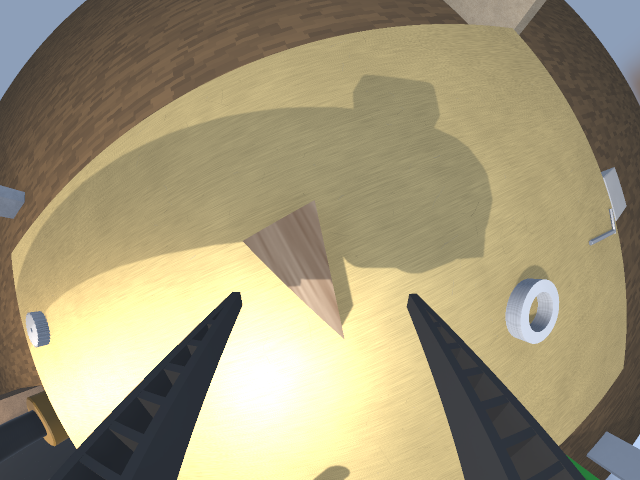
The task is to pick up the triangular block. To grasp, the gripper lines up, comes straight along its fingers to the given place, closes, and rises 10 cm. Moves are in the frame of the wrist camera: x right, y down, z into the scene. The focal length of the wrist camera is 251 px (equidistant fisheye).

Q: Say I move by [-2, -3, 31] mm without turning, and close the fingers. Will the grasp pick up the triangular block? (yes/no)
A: yes

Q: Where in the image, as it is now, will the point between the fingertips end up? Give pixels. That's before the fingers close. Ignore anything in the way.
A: [320, 284]

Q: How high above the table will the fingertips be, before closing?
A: 11 mm
